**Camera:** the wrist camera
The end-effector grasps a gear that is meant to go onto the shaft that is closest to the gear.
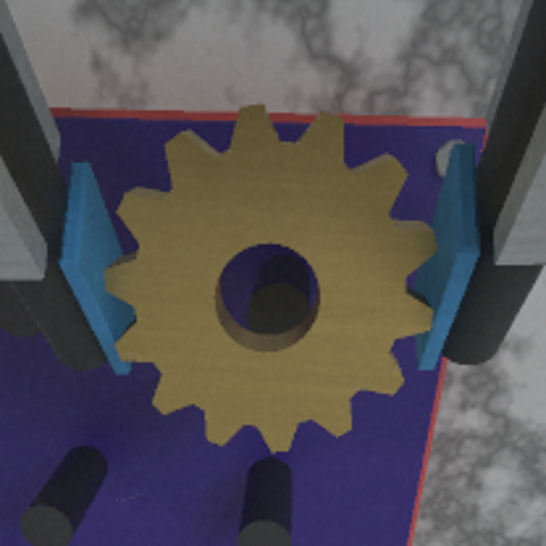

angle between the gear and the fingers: 46°
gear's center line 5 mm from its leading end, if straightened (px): (267, 293)
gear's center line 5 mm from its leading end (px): (267, 294)
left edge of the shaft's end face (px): (246, 316)
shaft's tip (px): (278, 317)
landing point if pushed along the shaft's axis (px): (275, 254)
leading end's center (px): (268, 286)
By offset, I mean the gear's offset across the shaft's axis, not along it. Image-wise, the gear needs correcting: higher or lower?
Lower
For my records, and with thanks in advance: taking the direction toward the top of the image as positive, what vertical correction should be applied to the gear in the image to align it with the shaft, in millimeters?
-10.2 mm
